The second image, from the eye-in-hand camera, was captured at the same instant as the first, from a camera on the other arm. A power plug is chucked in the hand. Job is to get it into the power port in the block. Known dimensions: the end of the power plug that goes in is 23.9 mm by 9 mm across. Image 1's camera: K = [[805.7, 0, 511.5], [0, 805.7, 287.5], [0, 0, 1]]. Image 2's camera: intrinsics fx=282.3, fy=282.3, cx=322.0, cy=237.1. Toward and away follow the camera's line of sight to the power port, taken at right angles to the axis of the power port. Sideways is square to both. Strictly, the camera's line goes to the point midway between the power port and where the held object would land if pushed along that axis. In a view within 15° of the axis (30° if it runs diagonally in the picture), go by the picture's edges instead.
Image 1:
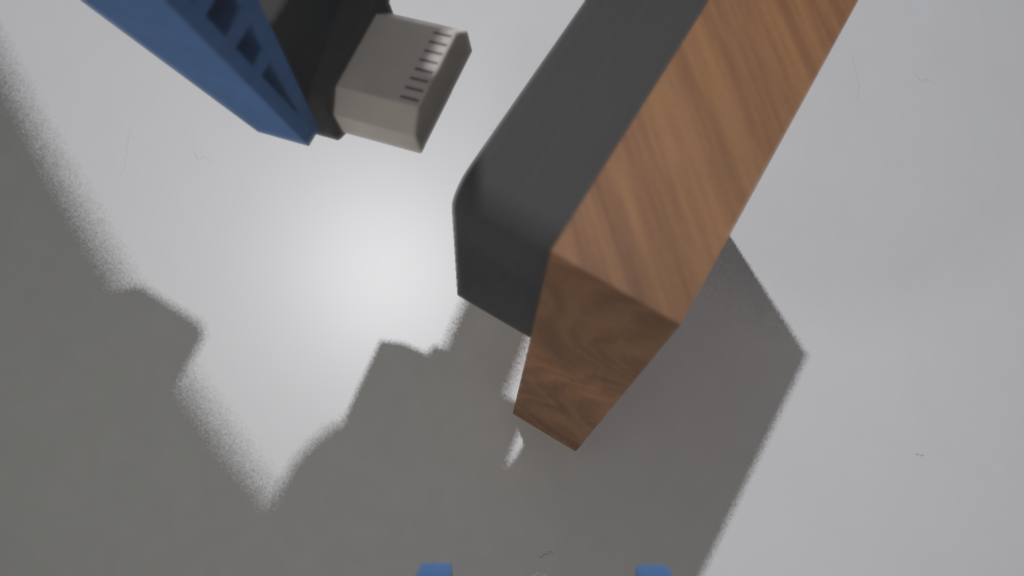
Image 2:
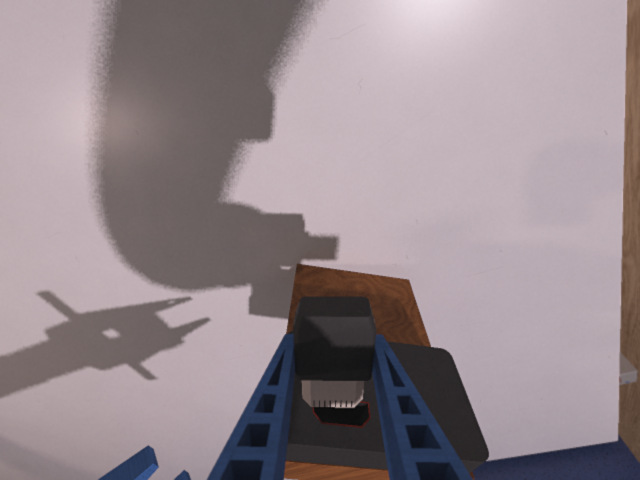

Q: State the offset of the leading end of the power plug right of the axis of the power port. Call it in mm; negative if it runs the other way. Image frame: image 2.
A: -5.8
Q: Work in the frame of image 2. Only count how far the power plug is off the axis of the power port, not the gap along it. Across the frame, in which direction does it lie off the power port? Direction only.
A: left
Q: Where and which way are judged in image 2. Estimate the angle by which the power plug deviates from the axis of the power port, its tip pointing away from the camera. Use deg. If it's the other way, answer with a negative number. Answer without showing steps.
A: -6
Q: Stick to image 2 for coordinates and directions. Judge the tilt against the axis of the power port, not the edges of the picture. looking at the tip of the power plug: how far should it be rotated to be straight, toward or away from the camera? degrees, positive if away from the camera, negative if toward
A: +6°
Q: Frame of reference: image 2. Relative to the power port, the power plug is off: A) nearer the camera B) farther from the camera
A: A
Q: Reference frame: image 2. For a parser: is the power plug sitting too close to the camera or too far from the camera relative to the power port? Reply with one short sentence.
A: It is too close to the camera.
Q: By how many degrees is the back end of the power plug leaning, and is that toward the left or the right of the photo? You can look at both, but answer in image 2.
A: 13°, toward the left.
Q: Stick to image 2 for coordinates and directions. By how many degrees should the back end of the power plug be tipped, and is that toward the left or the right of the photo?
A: 13°, toward the right.
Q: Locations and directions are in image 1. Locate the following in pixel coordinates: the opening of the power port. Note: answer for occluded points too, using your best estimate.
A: (538, 102)
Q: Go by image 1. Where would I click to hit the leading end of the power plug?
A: (443, 85)
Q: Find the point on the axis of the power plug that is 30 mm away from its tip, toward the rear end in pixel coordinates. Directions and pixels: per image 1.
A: (298, 49)
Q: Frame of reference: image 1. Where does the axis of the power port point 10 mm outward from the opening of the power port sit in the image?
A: (491, 77)
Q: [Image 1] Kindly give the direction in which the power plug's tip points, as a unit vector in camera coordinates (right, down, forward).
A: [0.92, 0.29, -0.26]
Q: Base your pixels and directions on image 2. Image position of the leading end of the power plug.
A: (332, 396)
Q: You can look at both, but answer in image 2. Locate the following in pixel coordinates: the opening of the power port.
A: (341, 412)
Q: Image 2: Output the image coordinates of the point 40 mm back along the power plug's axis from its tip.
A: (334, 316)
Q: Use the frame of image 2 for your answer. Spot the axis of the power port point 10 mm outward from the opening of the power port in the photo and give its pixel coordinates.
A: (346, 401)
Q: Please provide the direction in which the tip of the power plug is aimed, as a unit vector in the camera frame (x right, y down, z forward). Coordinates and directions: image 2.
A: [0.00, 0.91, 0.41]
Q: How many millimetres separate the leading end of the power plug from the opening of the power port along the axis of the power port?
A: 15.8 mm
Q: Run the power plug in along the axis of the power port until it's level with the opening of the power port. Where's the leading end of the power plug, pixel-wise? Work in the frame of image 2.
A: (325, 414)
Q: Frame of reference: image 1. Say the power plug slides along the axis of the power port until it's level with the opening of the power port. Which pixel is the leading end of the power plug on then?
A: (519, 126)
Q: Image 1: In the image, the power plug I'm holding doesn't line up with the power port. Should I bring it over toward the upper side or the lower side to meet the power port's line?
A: upper
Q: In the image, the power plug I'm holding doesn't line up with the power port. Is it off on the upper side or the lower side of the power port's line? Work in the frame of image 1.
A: lower
